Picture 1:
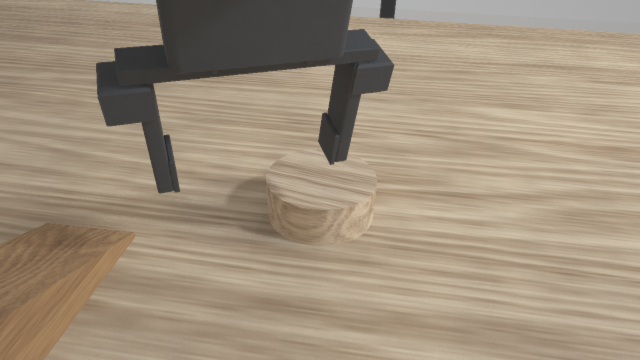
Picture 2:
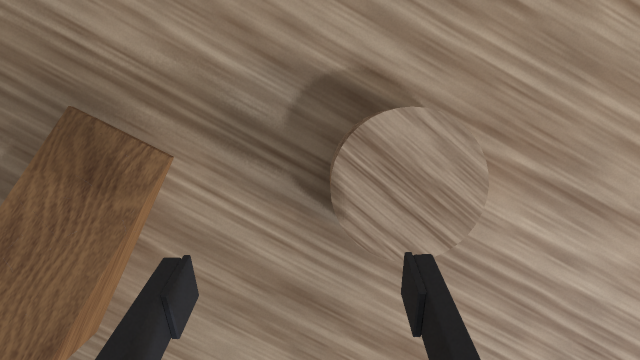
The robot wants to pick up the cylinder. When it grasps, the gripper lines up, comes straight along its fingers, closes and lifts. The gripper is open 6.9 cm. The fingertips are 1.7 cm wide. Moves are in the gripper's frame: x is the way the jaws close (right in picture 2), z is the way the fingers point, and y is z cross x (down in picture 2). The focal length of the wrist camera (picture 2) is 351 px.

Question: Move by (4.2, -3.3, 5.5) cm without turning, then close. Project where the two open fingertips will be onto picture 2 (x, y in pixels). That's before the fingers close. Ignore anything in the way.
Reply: (319, 129) and (478, 126)

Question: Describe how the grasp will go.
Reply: It's held firmly, and lifts cleanly.

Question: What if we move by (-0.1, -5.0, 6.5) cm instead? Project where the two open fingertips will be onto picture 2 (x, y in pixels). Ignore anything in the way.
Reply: (222, 88) and (379, 85)

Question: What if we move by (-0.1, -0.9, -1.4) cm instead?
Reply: (171, 282) and (412, 279)
